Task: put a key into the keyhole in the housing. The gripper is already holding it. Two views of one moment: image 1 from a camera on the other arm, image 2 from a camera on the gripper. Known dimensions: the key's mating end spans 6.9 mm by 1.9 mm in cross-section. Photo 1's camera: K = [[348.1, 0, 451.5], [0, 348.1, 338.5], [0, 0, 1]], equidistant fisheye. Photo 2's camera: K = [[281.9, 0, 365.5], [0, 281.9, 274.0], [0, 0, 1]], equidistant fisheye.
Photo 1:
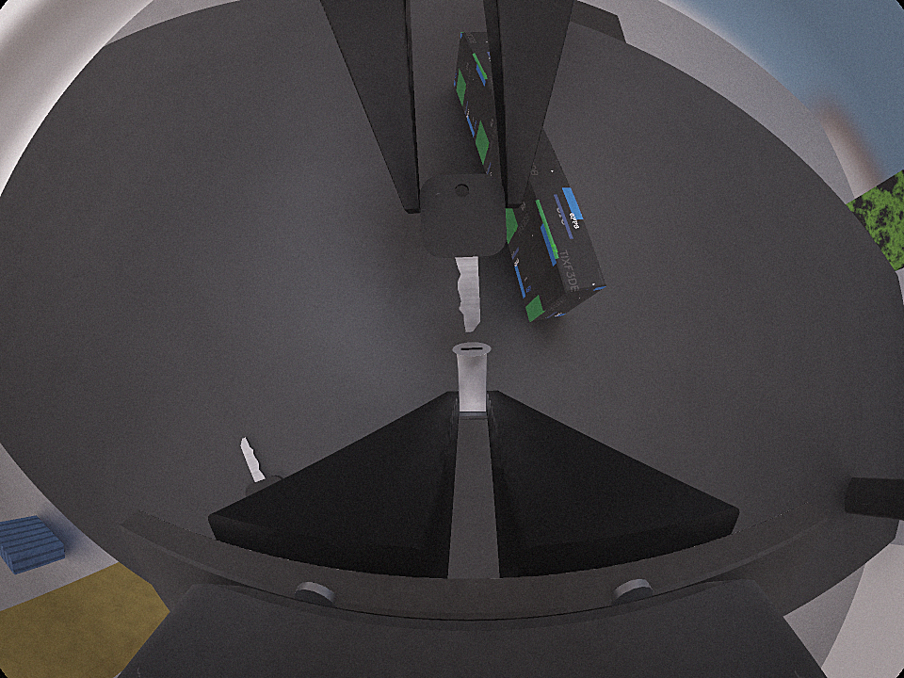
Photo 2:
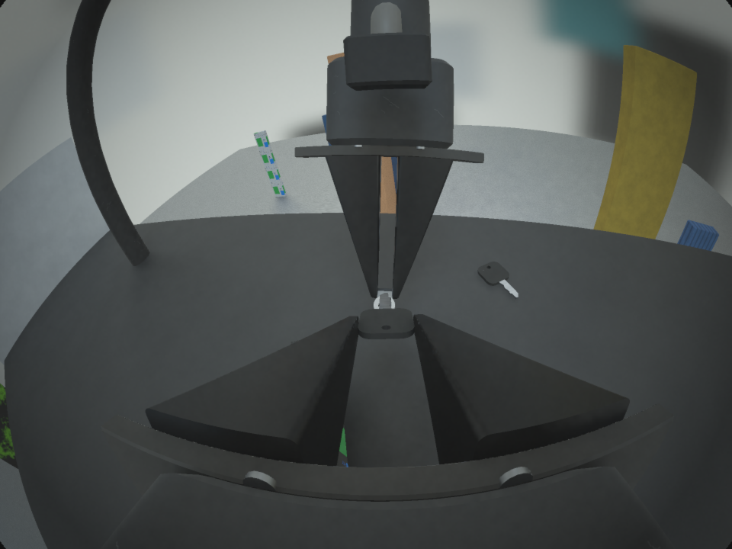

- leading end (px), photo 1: [469, 331]
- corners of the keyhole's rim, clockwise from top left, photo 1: [461, 348], [482, 347], [482, 349], [460, 350]
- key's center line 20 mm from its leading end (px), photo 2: [386, 309]
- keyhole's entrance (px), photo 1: [471, 348]
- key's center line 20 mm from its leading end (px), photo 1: [465, 264]
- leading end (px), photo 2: [385, 294]
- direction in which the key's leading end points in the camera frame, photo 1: [0.06, 0.97, 0.25]
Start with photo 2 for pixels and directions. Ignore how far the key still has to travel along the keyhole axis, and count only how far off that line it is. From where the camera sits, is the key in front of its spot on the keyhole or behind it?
in front
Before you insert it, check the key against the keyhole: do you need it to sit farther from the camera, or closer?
Farther
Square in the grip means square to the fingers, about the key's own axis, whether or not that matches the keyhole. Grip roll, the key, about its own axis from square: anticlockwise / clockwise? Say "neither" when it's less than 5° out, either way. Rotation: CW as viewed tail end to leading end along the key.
neither
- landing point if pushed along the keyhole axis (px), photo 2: [386, 289]
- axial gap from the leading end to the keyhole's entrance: 10 mm
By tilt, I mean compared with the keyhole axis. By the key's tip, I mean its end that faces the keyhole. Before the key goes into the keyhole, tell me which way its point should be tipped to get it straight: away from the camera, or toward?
Away
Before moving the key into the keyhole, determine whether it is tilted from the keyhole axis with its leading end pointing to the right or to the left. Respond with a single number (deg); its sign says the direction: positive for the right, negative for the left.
-1
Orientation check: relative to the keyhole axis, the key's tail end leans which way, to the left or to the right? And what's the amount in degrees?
1° right
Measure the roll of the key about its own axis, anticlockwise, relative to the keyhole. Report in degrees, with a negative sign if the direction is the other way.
4
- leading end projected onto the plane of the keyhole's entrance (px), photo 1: [469, 360]
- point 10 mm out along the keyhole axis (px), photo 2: [384, 310]
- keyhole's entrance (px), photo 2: [384, 305]
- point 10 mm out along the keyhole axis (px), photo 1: [471, 320]
